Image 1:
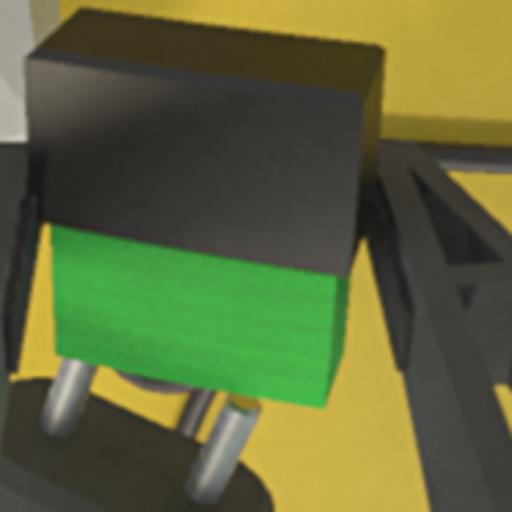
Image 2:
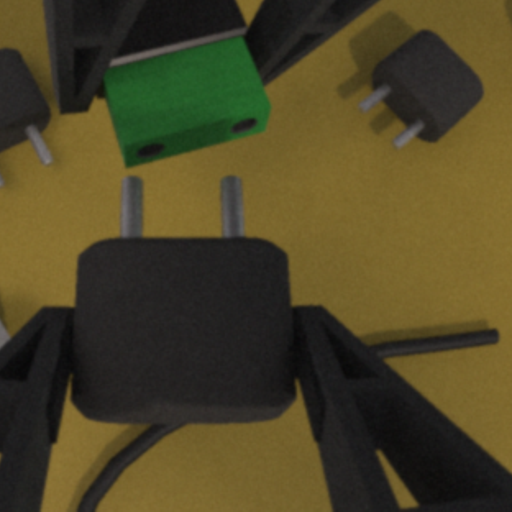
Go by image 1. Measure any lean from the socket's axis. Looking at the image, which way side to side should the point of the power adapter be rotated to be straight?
Left
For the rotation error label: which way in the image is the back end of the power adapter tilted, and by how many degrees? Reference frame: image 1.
Left, 17°
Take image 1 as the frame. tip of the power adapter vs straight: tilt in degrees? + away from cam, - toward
-2°
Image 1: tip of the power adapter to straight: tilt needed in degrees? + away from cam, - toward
+2°
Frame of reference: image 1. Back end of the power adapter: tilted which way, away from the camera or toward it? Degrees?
Away from the camera, 2°
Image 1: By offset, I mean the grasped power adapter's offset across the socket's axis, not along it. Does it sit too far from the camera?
Yes.
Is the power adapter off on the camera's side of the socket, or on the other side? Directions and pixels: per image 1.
the other side
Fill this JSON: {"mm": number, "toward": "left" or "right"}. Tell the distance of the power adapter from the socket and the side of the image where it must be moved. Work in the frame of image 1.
{"mm": 3.4, "toward": "right"}
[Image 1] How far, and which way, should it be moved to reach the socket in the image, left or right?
3.4 mm right
